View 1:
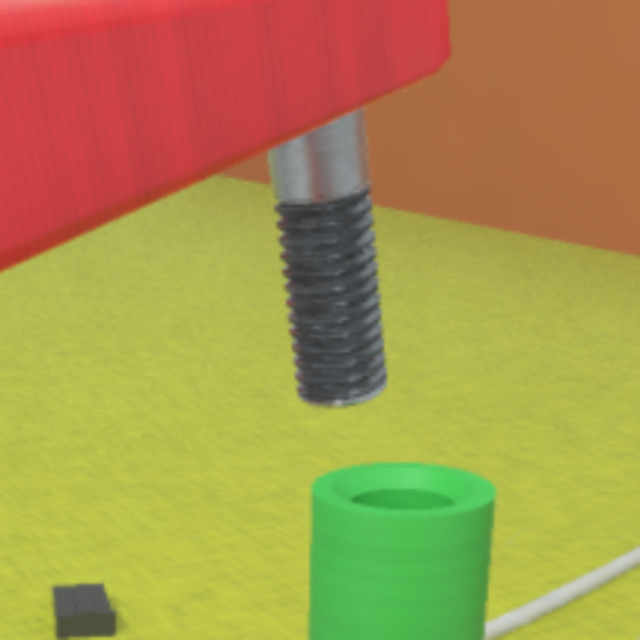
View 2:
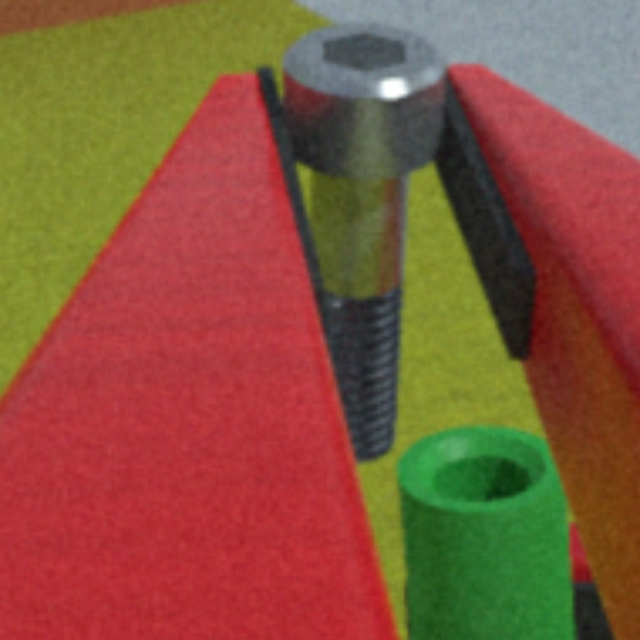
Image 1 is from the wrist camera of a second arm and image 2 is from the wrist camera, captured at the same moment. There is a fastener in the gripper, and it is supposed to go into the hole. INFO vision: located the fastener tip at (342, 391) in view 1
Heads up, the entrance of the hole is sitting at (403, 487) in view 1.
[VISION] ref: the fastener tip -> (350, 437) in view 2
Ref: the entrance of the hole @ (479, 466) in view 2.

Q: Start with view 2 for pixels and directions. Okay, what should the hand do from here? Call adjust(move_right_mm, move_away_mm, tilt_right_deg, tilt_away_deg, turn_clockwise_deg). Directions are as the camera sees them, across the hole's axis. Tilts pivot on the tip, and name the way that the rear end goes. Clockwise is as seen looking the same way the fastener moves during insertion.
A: adjust(8.2, 2.3, -6, 9, 0)
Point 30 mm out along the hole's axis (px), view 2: (449, 32)
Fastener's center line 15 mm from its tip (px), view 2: (357, 240)
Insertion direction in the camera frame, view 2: [0.12, 0.94, 0.31]
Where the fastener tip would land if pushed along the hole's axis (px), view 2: (355, 491)
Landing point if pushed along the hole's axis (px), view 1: (340, 452)
